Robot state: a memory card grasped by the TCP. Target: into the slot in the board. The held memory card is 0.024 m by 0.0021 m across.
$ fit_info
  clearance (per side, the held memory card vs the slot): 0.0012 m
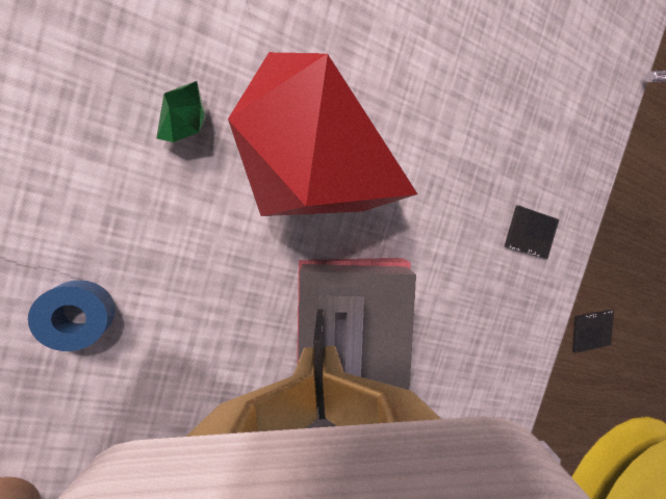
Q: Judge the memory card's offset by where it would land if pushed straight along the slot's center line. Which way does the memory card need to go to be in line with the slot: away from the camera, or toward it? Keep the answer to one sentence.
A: It needs to go away from the camera.
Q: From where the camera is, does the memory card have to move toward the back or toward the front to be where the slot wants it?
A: back
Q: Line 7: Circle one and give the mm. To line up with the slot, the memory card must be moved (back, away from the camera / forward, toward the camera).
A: Back, away from the camera, 3.0 mm
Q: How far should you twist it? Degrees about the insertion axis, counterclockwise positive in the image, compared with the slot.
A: -5
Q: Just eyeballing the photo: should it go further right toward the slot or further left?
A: It should go further right.
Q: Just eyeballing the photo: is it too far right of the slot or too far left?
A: It's too far left.
